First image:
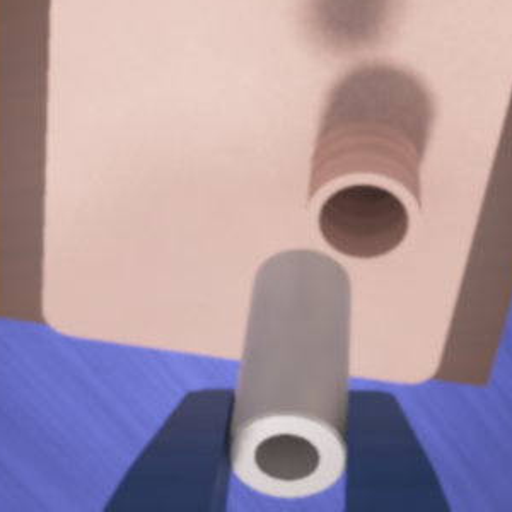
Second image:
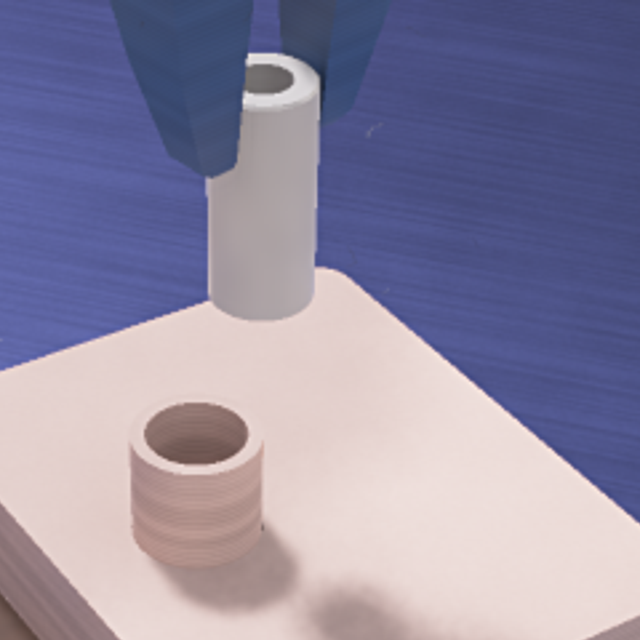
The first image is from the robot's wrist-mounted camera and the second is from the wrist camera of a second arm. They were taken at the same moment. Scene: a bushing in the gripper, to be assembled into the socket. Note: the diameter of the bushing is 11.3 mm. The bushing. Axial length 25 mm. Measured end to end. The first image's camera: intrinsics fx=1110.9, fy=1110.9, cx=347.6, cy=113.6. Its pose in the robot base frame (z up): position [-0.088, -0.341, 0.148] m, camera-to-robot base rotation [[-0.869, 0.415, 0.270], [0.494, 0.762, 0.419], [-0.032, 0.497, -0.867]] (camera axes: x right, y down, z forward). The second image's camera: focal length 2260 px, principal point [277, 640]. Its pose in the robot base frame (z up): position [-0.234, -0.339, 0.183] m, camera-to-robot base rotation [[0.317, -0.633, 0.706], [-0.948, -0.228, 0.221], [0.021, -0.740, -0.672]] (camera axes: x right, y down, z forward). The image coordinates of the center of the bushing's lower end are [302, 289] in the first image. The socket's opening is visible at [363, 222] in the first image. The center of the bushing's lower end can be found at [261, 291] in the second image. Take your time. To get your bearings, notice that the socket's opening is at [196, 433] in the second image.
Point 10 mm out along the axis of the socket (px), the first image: [361, 270]
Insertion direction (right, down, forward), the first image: [0.03, -0.50, 0.87]
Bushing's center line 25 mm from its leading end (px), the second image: [263, 79]
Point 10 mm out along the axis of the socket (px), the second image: [196, 359]
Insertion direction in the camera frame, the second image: [-0.02, 0.74, 0.67]
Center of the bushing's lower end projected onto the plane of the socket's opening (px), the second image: [258, 421]
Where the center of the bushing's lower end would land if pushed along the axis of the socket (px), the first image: [311, 202]

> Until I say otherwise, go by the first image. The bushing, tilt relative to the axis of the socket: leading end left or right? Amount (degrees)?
Left, 1°

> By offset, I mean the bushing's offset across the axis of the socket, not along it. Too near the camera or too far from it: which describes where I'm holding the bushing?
Too near the camera.
